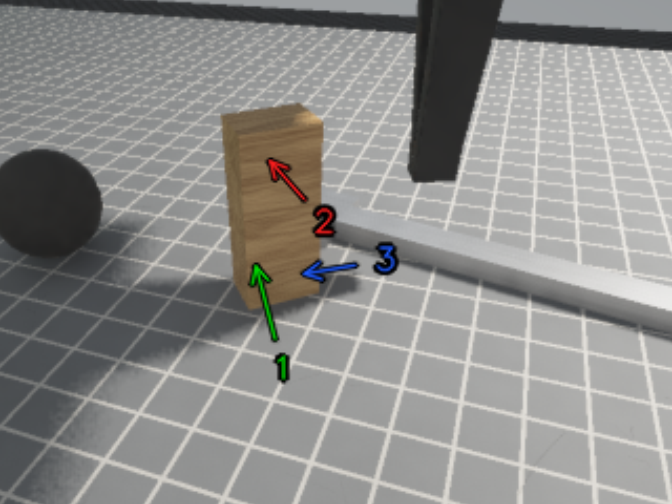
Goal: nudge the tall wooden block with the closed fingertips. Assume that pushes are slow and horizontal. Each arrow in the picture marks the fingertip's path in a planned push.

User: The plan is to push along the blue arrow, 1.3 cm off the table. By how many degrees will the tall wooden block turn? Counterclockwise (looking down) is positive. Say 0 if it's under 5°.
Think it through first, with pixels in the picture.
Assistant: The push goes from (355, 265) to (304, 273).
In the picture, it goes mostly left.
The center of mass is at (273, 210). Projected to the push's height, it's at (275, 266).
The push's line passes below the center of mass.
Pushing left, below the center of mass, turns it clockwise.
Answer: -17
